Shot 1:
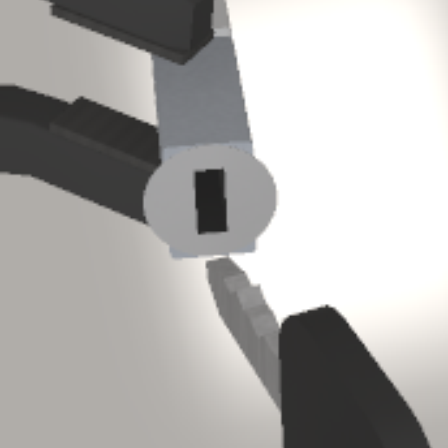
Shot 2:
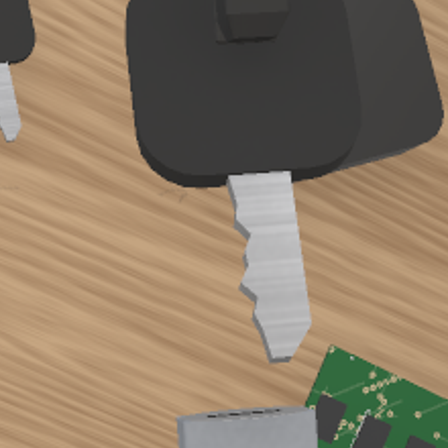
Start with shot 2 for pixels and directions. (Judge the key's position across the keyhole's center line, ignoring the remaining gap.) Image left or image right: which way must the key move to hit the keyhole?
Image left
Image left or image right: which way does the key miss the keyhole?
Image right
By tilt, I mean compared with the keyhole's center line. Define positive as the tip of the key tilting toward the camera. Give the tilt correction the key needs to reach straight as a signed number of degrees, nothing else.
-16
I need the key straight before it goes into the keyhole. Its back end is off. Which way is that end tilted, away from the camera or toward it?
Away from the camera.
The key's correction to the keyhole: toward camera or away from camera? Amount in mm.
Toward camera, 0.6 mm.
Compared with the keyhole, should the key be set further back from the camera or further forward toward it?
Further forward
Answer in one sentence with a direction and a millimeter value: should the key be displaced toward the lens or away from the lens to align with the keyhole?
It should be displaced 0.6 mm toward the lens.
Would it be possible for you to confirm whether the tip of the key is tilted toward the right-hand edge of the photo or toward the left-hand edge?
It is tilted toward the right-hand edge.
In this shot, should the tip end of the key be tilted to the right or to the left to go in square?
It should be tilted to the left.
